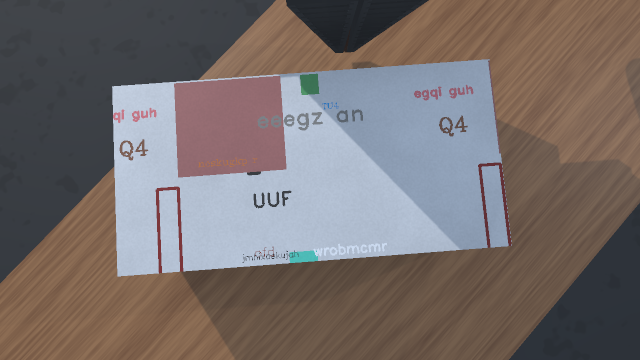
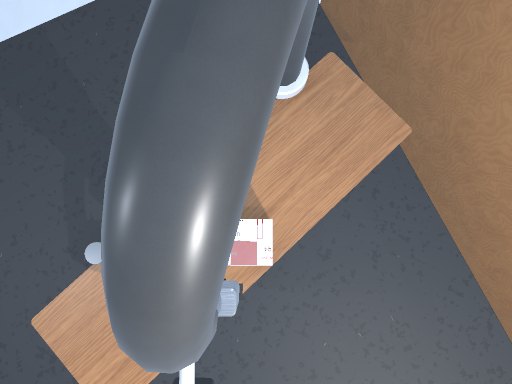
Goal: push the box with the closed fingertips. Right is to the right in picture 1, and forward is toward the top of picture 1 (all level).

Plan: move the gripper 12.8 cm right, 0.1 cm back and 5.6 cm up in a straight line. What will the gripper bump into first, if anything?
Nothing
